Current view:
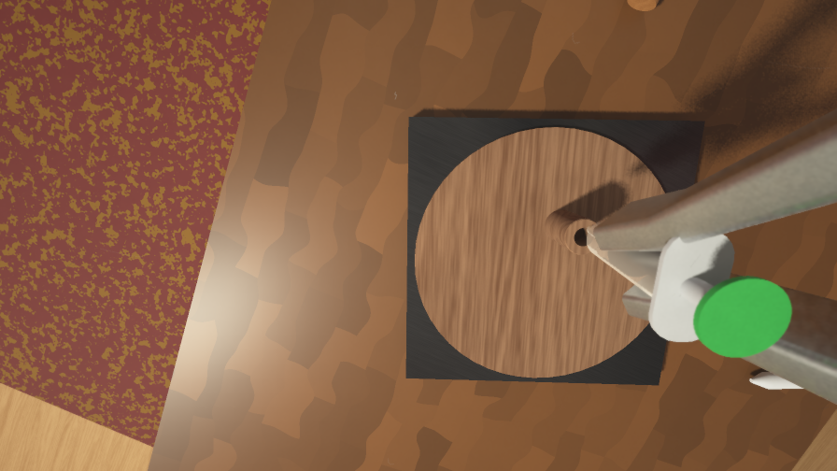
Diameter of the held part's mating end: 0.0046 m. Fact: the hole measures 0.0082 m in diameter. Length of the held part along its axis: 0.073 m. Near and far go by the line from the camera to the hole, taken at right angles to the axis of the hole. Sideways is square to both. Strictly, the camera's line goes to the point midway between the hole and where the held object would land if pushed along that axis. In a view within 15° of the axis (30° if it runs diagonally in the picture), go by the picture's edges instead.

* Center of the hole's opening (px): [583, 237]
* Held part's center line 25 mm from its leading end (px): [623, 247]
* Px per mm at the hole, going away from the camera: 2.3
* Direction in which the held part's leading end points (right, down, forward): [0.06, -0.26, 0.96]
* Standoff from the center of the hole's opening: 13 mm
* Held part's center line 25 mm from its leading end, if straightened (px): [626, 244]
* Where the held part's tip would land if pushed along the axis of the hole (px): [577, 223]

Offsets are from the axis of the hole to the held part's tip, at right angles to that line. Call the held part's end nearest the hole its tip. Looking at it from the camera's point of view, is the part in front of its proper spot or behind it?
front

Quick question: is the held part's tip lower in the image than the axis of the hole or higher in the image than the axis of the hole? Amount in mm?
4 mm higher

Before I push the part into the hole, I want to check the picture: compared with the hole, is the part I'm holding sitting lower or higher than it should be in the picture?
higher

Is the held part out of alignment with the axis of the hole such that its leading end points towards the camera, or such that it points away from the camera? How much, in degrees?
1 deg away
